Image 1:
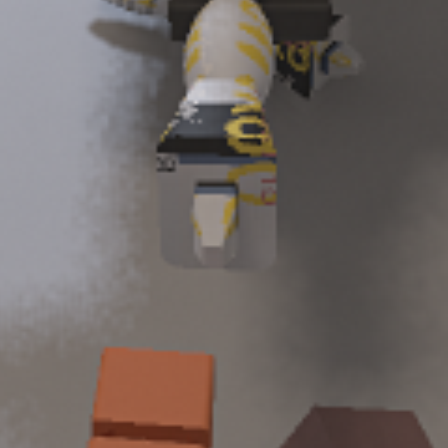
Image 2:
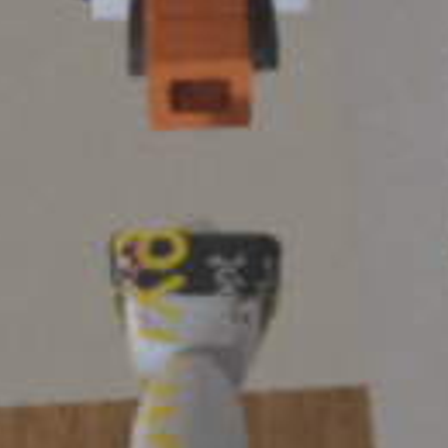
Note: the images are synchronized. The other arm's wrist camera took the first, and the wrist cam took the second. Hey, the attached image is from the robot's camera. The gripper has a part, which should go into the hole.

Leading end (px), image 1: [212, 257]
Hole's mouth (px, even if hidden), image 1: [157, 399]
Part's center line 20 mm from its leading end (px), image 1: [224, 120]
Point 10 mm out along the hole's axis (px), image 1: [167, 318]
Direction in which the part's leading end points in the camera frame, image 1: [-0.10, 0.58, -0.81]
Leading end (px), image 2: [197, 225]
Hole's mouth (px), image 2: [199, 96]
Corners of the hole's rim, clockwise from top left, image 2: [166, 79], [230, 77], [231, 111], [168, 114]
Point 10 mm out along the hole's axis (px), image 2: [201, 152]
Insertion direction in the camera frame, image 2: [-0.01, -0.61, 0.79]
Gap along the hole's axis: 17.7 mm
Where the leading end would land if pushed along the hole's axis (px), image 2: [194, 121]
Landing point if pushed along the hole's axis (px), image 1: [200, 396]
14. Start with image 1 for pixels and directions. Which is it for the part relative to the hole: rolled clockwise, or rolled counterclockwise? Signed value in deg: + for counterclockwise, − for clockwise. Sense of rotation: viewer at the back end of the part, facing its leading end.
-2
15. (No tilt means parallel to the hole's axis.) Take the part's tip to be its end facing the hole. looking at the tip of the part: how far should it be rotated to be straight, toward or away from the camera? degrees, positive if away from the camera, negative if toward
-3°
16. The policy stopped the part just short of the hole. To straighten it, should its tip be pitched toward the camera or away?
Its tip should be pitched toward the camera.
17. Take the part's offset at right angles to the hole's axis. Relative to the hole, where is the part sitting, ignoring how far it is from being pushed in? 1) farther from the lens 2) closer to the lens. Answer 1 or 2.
2
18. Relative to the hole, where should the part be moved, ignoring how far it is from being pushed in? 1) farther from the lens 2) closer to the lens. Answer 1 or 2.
1
